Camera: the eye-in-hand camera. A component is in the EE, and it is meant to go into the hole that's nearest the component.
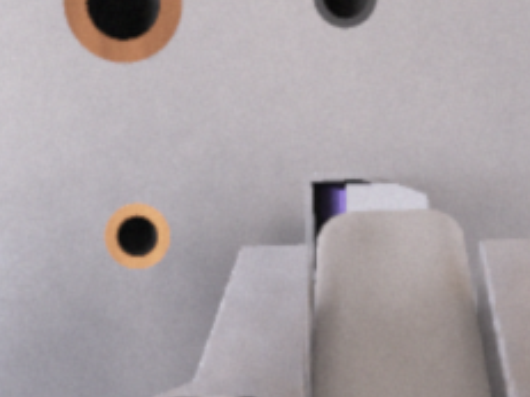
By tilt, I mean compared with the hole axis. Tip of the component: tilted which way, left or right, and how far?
9° to the right
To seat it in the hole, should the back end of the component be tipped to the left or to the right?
right
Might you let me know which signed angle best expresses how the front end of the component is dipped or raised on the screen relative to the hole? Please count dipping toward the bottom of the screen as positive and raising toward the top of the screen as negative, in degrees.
-19°
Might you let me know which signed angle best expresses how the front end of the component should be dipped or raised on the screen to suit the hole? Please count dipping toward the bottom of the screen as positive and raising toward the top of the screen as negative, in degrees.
+19°
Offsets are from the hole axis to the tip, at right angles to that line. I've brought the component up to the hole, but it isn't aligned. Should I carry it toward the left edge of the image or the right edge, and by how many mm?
The left edge, 3 mm
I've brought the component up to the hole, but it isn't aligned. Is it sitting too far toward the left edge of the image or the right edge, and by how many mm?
The right edge, 3 mm
